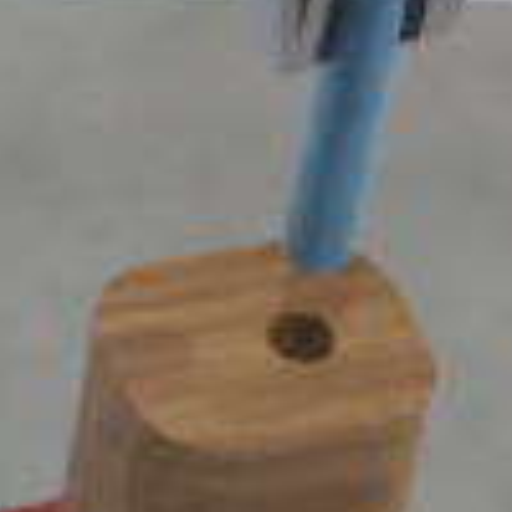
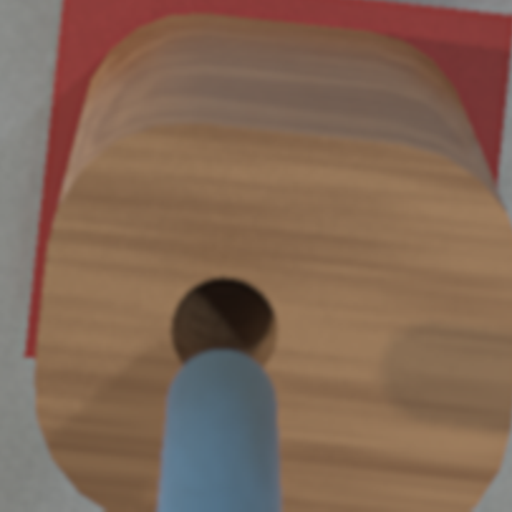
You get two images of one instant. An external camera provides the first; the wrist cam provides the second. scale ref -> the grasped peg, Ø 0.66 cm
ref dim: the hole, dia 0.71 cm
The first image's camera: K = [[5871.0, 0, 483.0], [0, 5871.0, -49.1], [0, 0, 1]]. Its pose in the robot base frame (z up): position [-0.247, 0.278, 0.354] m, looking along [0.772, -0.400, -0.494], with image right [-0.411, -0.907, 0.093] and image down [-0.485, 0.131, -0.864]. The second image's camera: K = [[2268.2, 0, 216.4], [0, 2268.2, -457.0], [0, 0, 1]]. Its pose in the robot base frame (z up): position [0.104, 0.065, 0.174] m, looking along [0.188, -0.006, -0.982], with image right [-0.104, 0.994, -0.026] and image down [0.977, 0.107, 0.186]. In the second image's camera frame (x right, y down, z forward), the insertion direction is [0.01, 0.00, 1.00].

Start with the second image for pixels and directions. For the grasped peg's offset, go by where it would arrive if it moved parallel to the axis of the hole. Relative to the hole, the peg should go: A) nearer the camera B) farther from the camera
A

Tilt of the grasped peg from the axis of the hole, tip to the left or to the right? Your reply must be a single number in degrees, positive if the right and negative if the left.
0
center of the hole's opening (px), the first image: x=300, y=337
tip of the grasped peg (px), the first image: x=315, y=250
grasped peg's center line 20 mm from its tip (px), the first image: x=348, y=96
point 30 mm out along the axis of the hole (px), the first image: x=348, y=109
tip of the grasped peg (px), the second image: x=222, y=405
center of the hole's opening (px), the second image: x=224, y=330
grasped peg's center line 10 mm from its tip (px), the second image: x=220, y=471
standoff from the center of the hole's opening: 1.10 cm
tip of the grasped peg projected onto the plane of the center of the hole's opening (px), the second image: x=222, y=342
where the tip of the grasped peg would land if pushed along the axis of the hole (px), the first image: x=297, y=331
